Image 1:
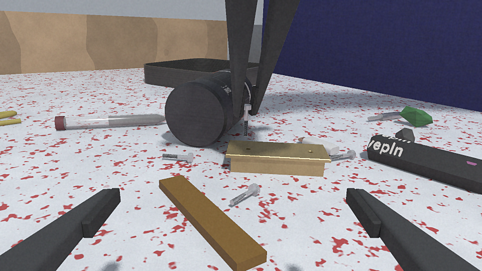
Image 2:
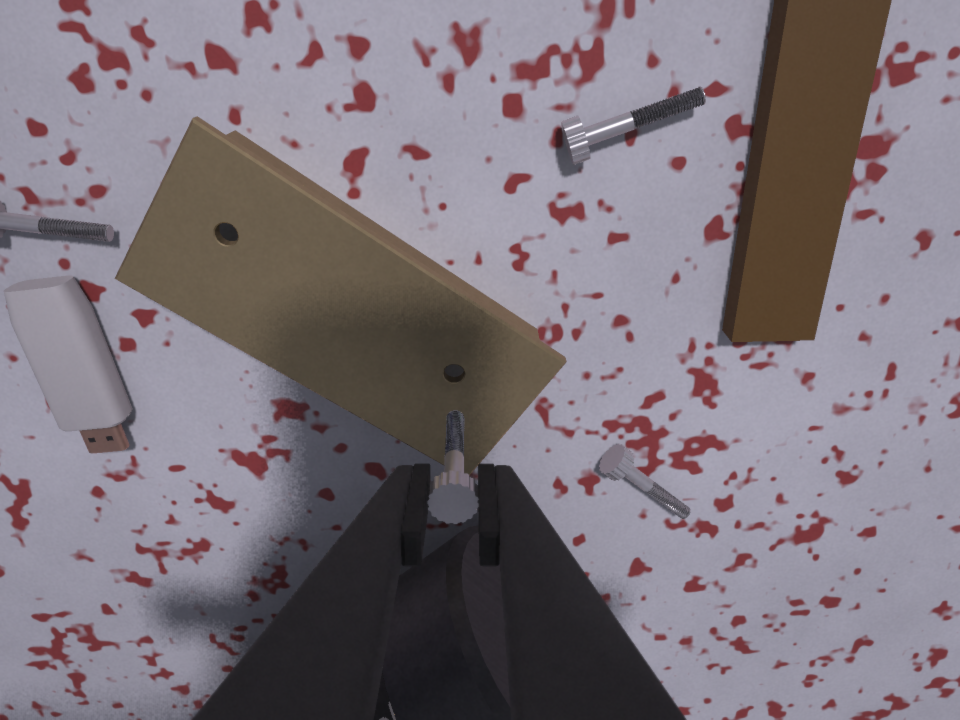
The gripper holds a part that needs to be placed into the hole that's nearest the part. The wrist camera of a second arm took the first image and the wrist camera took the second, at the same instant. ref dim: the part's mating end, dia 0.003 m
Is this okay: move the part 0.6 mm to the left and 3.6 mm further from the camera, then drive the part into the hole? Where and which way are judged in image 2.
Not yet. That move goes the wrong way. Move the part 0.6 mm to the left and 3.6 mm nearer to the camera. Then slide it straight in.
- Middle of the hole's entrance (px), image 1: (248, 148)
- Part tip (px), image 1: (245, 135)
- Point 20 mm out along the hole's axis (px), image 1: (249, 121)
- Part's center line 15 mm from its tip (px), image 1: (246, 115)
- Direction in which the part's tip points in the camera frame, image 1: [-0.02, 0.95, 0.31]
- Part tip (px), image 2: (455, 417)
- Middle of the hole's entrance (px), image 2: (453, 374)
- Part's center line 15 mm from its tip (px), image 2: (453, 472)
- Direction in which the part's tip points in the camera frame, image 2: [0.00, -0.47, 0.88]
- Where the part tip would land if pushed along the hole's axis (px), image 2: (456, 391)
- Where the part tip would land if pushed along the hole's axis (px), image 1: (245, 147)
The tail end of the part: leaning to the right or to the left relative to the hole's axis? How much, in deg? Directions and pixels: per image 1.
Left, 0.7°
